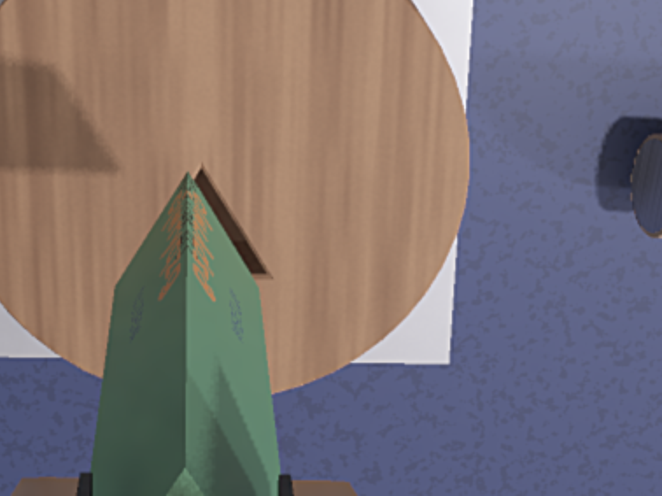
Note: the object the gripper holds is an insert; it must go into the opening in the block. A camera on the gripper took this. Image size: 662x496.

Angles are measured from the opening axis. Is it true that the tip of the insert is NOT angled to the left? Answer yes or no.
no

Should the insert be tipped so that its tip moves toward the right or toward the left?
Its tip should move toward the right.

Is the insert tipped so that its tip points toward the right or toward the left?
Its tip points toward the left.

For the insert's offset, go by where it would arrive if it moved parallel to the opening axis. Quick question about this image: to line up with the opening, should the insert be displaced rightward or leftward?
It should be displaced rightward.

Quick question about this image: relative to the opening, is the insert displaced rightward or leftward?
It's displaced leftward.

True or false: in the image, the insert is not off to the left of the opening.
False

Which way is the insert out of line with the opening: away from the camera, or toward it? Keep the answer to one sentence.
It is out of line toward the camera.
